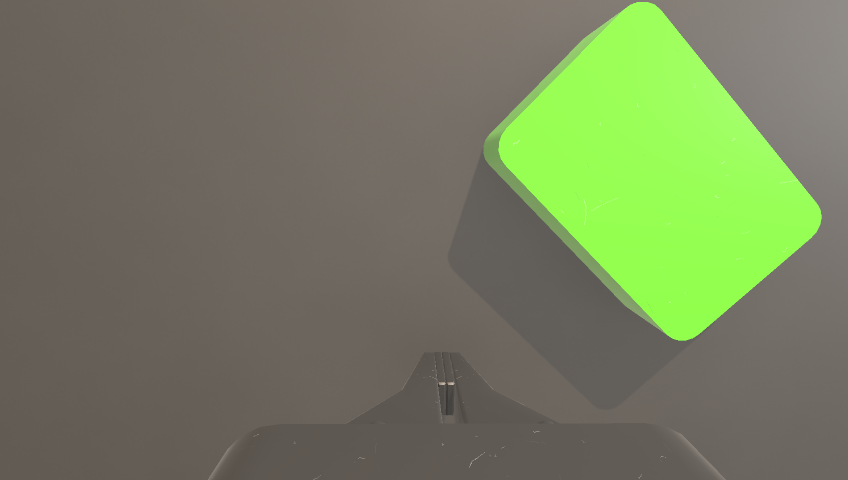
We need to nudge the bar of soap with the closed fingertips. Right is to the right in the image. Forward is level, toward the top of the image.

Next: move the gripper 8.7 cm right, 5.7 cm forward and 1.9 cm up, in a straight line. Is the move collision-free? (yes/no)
no

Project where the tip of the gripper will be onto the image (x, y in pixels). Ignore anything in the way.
(758, 206)
